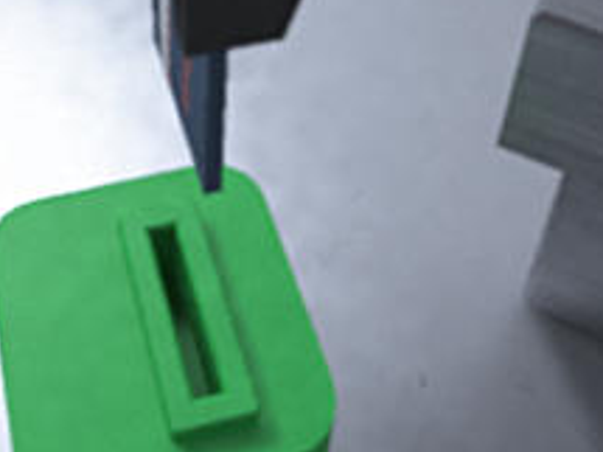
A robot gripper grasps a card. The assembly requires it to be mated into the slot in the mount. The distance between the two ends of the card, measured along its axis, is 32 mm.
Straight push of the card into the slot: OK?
Yes. It's lined up and straight, so push it straight in.
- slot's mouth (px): [184, 305]
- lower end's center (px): [185, 110]
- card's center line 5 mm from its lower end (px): [185, 81]
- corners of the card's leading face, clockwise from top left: [152, 38], [169, 35], [222, 192], [203, 196]
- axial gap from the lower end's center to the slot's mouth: 40.3 mm
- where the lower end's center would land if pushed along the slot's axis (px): [183, 305]
